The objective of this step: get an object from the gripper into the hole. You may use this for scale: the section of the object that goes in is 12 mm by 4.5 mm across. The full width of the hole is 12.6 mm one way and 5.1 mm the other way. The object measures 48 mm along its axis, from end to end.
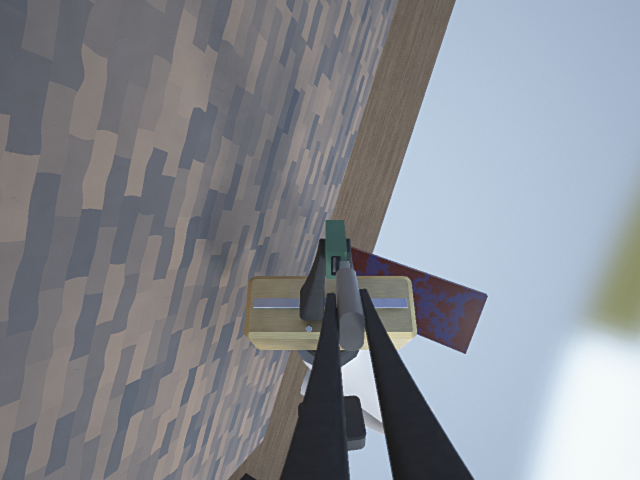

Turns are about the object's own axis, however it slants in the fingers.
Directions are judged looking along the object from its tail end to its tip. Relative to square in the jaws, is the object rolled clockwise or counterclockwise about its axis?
Clockwise
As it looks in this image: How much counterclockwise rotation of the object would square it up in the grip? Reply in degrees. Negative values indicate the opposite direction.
+7
